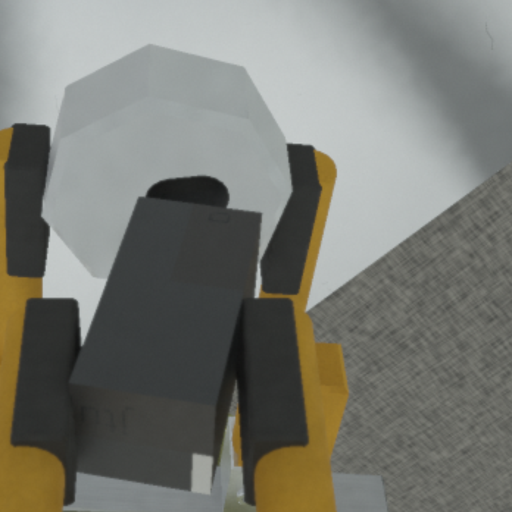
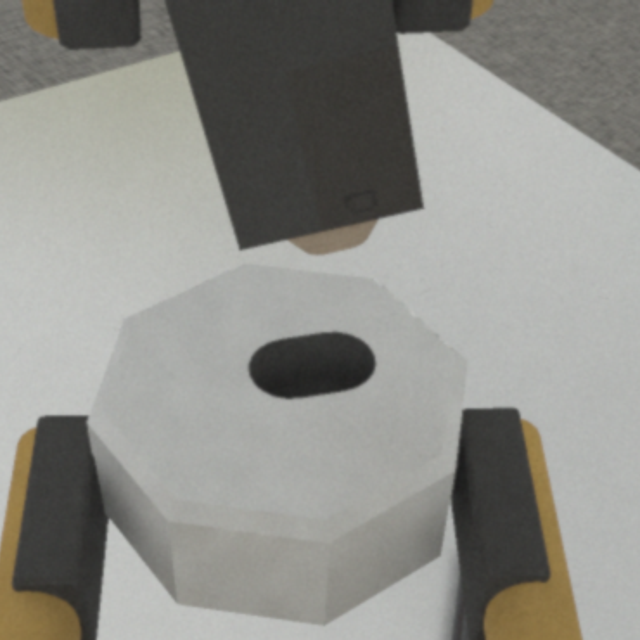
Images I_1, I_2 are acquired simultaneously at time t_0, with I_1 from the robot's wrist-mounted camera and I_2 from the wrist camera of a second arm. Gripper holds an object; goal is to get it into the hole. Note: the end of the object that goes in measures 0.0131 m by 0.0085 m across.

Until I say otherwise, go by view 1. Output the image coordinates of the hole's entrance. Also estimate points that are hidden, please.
[187, 199]

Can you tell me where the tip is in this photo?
[207, 220]

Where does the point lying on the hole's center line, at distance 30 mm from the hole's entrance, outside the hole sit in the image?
[190, 332]

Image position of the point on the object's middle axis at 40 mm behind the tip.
[150, 411]

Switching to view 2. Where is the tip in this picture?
[335, 237]

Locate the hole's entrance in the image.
[312, 364]

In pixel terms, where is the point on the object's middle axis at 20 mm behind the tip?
[295, 62]

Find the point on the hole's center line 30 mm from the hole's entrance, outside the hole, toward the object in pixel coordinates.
[319, 122]

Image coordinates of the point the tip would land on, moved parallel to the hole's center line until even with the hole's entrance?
[331, 324]

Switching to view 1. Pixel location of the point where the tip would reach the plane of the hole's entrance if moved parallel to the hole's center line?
[205, 170]

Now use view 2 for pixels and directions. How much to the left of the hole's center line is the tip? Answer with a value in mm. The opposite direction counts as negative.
-1.9

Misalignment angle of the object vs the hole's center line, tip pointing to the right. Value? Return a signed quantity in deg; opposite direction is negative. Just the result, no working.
12

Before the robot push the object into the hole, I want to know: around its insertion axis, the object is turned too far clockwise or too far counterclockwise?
Too far clockwise

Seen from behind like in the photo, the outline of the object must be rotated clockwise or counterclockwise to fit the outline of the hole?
counterclockwise

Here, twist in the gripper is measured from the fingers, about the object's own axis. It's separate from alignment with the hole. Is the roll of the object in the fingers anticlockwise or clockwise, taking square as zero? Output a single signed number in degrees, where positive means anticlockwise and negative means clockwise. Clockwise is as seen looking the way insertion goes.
0

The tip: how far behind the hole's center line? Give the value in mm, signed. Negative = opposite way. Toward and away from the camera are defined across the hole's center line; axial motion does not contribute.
6.2

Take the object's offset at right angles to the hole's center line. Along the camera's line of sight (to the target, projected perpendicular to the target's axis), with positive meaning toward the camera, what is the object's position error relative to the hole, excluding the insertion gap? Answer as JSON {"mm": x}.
{"mm": -6.2}

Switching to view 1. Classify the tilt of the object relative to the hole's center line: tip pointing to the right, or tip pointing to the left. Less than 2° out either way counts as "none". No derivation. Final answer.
Right
